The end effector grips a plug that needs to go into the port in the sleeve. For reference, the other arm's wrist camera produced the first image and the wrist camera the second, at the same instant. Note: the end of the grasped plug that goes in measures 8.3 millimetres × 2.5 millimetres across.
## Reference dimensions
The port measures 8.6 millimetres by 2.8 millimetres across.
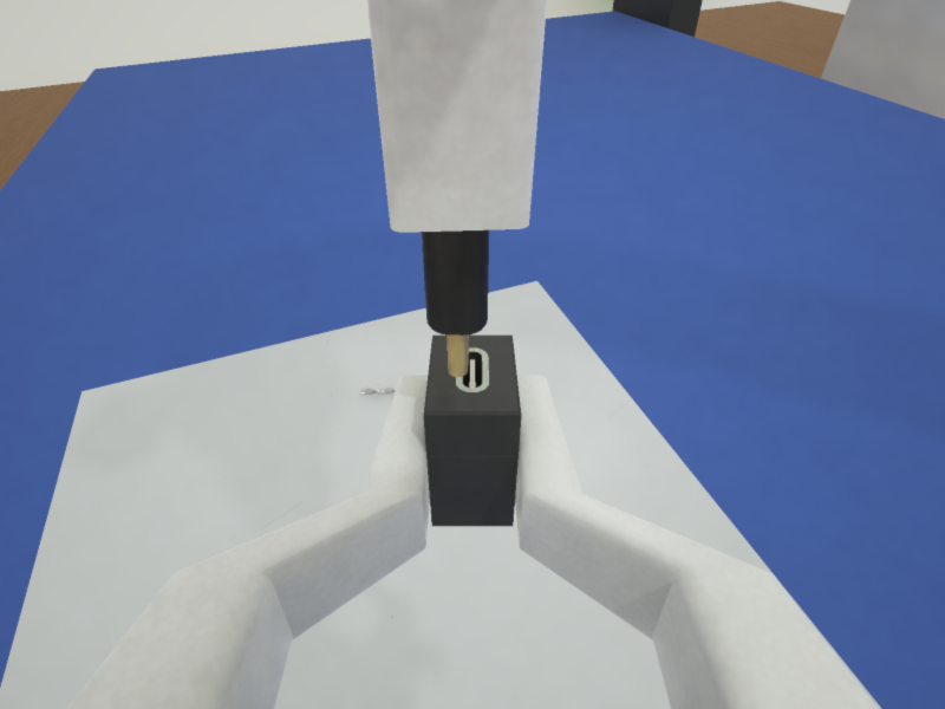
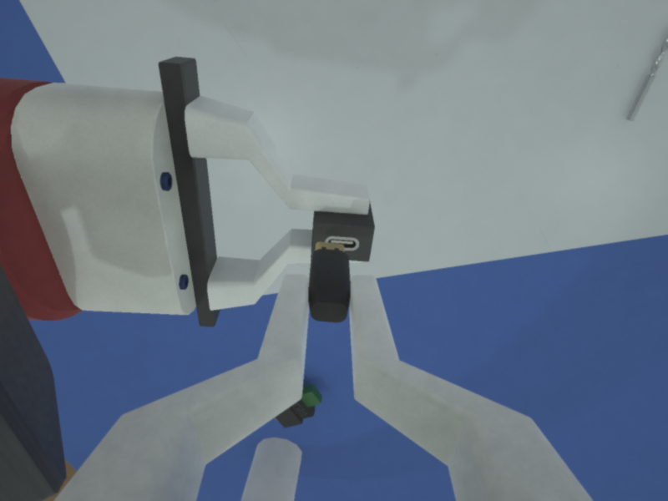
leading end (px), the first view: [459, 358]
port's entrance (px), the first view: [472, 369]
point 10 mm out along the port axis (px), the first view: [472, 309]
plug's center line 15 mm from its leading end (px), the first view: [457, 254]
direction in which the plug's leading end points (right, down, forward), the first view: [0.00, 0.81, 0.59]
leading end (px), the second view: [329, 245]
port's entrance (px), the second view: [342, 243]
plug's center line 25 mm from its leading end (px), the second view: [329, 303]
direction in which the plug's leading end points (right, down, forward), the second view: [0.00, -0.55, 0.84]
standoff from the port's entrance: 4.7 mm
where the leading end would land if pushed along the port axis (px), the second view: [330, 237]
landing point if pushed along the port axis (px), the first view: [459, 386]

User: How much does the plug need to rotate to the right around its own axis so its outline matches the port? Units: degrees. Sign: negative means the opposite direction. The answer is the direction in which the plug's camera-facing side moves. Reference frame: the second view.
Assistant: -2

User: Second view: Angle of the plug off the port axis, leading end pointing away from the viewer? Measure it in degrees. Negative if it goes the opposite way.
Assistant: 0

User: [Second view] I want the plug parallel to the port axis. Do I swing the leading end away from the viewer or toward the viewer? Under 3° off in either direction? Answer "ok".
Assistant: ok

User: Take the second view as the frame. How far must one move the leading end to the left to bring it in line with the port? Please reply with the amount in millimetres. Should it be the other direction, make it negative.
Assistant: -3.6

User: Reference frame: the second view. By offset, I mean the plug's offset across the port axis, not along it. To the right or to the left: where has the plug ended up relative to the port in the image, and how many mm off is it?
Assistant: To the left, 3.6 mm

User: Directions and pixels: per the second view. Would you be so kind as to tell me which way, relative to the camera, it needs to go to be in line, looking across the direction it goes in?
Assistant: Away from the camera

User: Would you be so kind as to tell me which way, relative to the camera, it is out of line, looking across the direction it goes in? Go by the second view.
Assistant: Toward the camera
